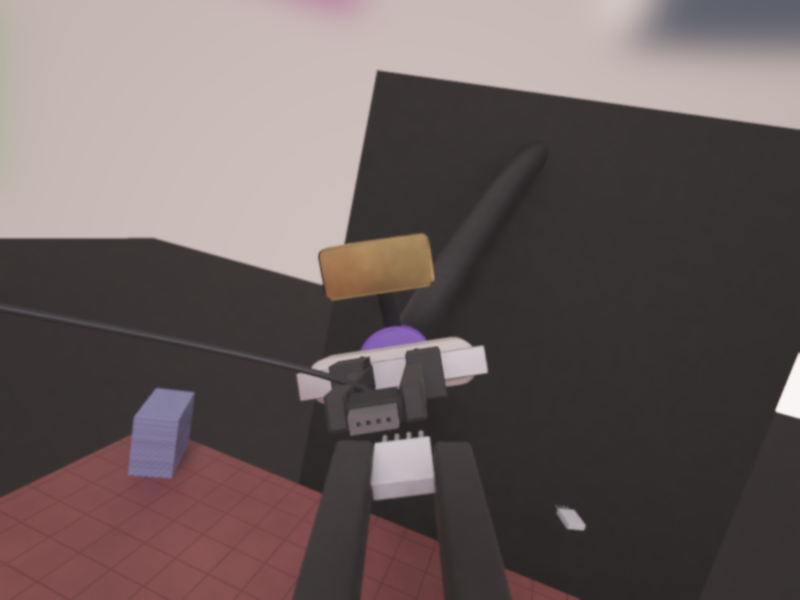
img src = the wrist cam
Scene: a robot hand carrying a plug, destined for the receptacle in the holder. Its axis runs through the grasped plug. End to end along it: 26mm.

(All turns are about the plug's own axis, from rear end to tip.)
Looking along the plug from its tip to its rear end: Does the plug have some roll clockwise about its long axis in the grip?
Yes

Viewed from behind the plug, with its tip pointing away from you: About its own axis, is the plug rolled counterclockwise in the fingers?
Yes

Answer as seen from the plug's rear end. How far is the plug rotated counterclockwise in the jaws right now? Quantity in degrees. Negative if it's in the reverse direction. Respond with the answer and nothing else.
8.3

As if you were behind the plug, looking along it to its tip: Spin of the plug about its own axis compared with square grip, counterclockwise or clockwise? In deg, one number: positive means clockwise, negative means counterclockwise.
-8.3

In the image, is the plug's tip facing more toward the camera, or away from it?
Away
